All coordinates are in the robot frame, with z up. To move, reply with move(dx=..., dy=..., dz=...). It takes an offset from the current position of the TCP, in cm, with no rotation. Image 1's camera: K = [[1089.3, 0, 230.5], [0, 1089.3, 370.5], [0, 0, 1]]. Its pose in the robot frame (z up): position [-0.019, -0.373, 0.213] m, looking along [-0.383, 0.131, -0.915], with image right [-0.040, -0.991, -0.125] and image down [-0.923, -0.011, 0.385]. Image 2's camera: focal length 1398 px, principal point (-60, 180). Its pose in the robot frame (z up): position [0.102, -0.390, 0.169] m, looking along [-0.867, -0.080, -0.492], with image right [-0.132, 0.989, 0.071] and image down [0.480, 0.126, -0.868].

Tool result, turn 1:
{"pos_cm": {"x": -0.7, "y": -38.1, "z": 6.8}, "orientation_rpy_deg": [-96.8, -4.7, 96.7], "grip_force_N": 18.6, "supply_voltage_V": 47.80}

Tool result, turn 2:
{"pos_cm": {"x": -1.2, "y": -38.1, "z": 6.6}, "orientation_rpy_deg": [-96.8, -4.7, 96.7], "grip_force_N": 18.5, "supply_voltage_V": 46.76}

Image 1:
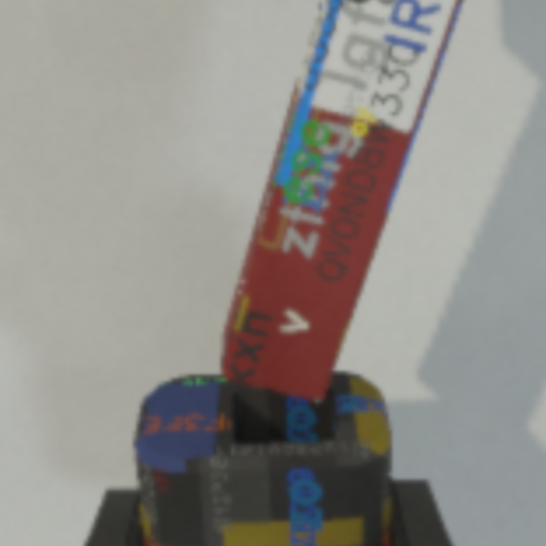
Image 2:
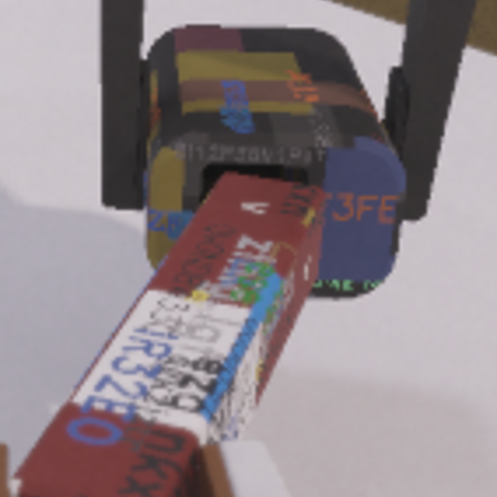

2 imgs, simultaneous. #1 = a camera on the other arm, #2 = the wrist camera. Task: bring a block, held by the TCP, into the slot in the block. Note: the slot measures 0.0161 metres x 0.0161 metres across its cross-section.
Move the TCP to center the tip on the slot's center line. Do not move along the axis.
move(dx=0.0, dy=-0.1, dz=-0.2)
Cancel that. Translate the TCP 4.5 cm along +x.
move(dx=4.5, dy=0.0, dz=0.0)
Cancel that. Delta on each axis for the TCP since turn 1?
{"x": -0.5, "y": 0.0, "z": -0.2}
